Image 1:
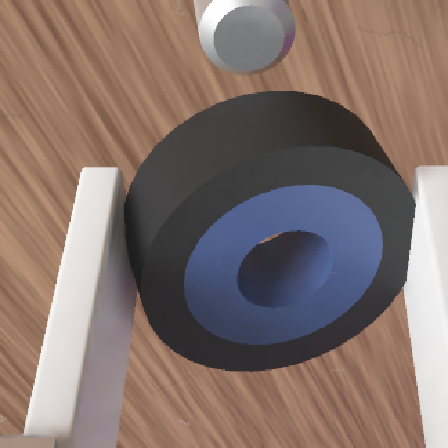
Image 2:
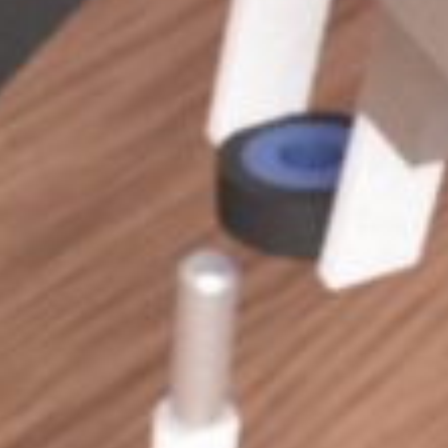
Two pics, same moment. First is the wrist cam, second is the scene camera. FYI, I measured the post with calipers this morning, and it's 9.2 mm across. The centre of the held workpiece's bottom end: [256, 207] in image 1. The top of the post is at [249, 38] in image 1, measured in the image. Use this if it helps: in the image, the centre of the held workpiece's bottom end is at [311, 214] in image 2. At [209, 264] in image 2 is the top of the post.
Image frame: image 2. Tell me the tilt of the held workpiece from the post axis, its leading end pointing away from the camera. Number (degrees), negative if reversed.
-7

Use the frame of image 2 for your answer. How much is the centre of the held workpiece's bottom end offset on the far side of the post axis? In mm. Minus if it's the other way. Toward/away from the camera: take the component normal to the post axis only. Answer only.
10.0

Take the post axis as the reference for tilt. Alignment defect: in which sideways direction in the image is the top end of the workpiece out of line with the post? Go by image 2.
Left

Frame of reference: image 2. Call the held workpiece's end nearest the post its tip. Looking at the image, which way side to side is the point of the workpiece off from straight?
Right

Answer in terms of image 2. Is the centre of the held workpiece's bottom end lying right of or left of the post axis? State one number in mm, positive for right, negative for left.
14.4

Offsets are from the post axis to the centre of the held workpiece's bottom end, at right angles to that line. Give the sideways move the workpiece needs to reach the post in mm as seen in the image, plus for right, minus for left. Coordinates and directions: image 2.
-14.4 mm
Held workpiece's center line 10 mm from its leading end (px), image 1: [284, 268]
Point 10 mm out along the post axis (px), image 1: [262, 96]
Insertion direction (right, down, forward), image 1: [-0.16, -0.73, 0.67]
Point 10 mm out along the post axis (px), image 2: [214, 211]
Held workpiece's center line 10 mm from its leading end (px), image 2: [311, 157]
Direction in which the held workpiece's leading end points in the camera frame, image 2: [0.04, 0.83, 0.55]
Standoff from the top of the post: 3.6 mm
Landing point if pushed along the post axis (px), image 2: [308, 233]
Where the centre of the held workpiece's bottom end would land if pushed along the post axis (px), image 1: [252, 187]

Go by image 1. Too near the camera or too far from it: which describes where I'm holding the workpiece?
Too far from it.
